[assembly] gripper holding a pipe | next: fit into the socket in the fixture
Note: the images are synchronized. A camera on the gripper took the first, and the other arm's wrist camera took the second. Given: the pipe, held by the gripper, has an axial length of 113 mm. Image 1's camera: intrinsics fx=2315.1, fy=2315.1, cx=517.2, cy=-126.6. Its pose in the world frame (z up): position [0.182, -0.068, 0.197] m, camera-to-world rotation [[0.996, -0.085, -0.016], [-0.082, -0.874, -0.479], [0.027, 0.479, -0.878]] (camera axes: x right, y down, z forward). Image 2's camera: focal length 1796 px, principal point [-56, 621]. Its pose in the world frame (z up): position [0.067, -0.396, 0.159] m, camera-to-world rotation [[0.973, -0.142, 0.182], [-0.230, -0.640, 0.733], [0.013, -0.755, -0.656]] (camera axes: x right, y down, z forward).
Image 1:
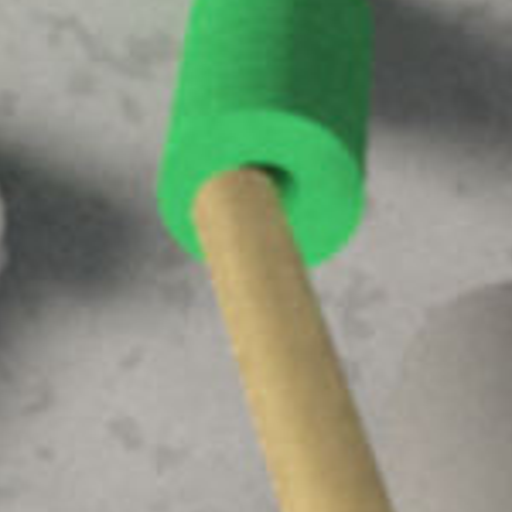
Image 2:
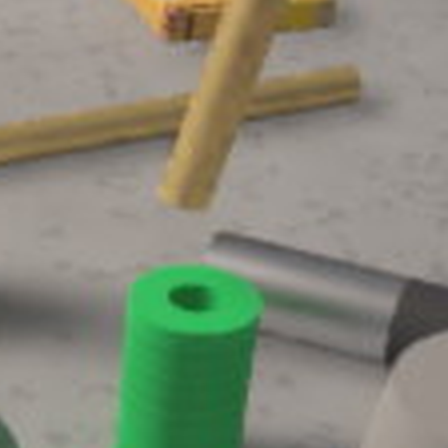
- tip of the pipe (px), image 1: [236, 206]
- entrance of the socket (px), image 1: [261, 196]
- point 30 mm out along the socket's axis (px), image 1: [234, 426]
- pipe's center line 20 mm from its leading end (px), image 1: [284, 350]
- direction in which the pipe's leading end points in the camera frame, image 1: [-0.29, -0.43, 0.86]
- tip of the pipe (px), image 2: [183, 199]
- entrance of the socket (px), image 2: [194, 298]
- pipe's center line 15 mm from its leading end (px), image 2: [221, 97]
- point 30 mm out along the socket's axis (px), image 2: [219, 93]
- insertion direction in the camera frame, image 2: [-0.01, 0.75, 0.66]
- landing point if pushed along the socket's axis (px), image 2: [175, 271]
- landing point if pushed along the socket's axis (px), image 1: [246, 128]
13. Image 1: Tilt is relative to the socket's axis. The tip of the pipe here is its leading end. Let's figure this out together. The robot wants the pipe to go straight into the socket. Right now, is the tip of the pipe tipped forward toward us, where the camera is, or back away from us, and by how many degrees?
Back away from us, 4 degrees.
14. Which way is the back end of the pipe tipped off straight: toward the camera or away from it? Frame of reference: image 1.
The back end is tipped toward the camera.
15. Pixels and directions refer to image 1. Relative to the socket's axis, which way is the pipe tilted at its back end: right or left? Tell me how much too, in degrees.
right, 15°
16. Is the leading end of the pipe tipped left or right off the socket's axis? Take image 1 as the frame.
left
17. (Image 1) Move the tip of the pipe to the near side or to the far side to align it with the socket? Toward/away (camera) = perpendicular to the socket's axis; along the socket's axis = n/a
far side
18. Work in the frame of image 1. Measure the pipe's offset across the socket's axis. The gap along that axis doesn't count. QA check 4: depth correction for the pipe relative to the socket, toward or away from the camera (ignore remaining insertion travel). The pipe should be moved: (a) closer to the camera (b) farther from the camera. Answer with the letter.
b
